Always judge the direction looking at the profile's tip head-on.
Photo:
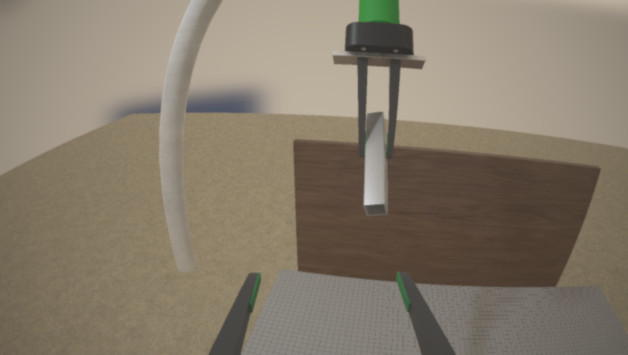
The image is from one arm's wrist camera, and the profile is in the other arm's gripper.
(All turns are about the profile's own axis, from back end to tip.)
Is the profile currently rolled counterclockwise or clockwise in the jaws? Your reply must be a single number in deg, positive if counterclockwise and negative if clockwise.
14
